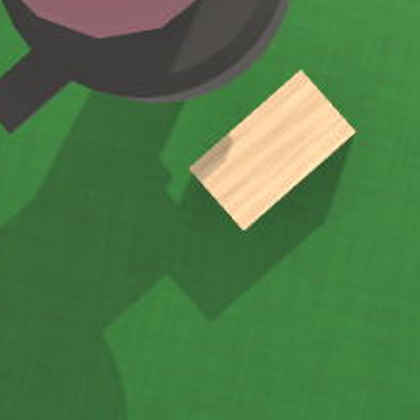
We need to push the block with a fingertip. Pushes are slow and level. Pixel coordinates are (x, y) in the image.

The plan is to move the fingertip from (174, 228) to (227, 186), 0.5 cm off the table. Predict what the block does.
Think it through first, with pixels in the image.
In the image, it goes mostly right.
The center of mass is at (273, 150).
The push's line passes through the center of mass.
Pushing right, through the center of mass, slides it with almost no turn.
Answer: It slides along with almost no turn.
